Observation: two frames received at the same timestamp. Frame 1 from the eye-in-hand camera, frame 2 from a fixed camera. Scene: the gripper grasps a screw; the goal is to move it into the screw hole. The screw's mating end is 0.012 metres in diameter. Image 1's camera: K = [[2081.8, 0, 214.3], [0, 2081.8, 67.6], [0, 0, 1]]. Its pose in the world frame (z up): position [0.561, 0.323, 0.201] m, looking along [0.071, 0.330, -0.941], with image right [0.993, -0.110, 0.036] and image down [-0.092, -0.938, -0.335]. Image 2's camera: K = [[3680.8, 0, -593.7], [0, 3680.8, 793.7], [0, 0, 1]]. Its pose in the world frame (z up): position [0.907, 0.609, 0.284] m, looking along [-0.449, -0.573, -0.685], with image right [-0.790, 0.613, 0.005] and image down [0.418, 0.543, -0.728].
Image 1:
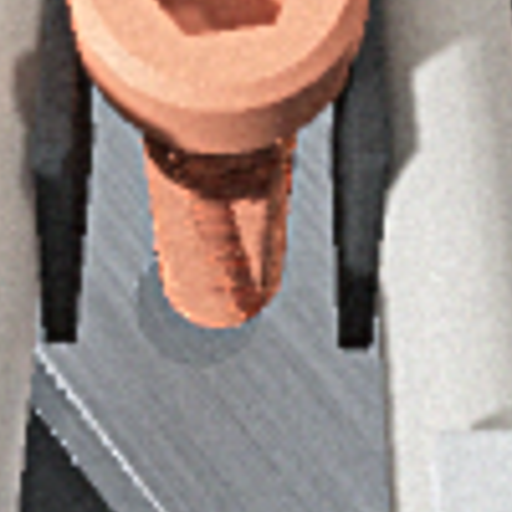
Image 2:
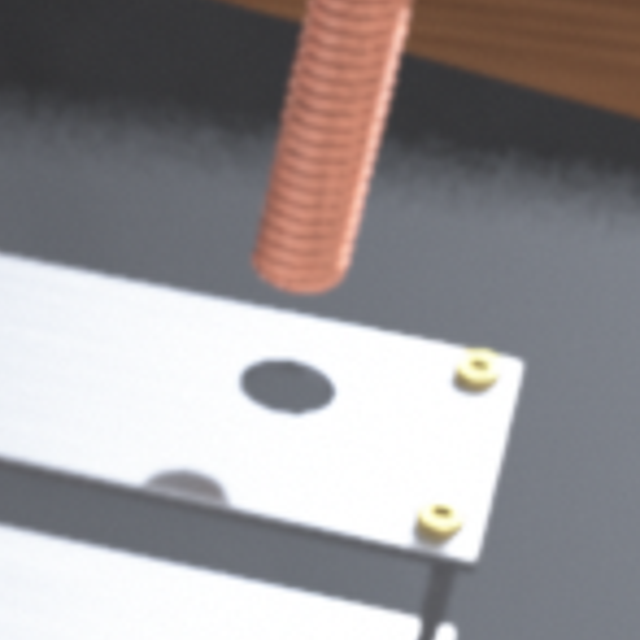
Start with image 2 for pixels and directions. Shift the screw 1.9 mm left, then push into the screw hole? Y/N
No. That move goes the wrong way. Shift the screw 1.9 mm right. Then push it straight in.
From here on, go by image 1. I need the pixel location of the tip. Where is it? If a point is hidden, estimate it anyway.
[220, 268]
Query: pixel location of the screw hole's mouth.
[198, 301]
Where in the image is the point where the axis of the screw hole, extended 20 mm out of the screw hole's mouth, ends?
[204, 253]
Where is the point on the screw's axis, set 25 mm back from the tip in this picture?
[220, 195]
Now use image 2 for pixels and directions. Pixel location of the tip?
[297, 268]
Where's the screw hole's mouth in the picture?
[287, 386]
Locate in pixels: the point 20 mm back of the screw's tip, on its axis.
[328, 134]
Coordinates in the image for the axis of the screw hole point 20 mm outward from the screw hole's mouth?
[313, 261]
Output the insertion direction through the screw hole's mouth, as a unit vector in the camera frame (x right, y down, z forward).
[0.00, 0.73, 0.69]
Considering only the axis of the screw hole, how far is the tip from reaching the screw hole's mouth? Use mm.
18.8 mm
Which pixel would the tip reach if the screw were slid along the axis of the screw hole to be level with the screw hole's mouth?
[273, 385]
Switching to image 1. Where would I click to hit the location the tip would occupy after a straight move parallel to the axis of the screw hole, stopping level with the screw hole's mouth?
[213, 312]
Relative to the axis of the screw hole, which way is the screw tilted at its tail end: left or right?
Left
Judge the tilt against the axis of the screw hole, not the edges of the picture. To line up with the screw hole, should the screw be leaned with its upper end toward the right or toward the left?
Its upper end should be leaned toward the right.
